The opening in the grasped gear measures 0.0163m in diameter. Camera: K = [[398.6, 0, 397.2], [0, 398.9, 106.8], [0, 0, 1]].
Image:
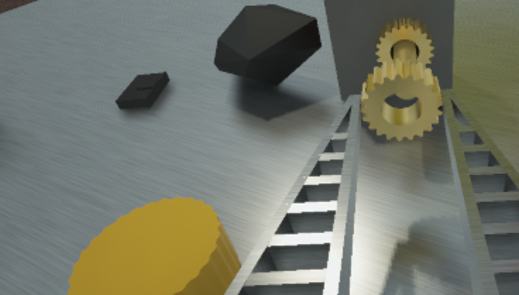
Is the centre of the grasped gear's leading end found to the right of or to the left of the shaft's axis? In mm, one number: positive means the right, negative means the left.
-3.0
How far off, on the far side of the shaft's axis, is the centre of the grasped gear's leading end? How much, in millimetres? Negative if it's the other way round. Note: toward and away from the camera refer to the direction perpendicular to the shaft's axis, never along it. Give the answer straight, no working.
-13.8
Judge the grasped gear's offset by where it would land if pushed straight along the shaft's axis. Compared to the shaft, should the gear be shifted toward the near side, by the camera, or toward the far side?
Toward the far side, 13.8 mm.
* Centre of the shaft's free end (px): (407, 91)
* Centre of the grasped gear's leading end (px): (400, 92)
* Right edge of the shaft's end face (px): (416, 90)
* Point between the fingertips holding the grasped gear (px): (401, 96)
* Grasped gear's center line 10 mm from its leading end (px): (401, 106)
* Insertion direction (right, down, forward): [-0.02, -0.59, 0.80]
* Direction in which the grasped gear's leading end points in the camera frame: [-0.02, -0.59, 0.81]
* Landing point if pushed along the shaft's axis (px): (399, 66)
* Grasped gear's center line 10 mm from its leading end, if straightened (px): (401, 107)
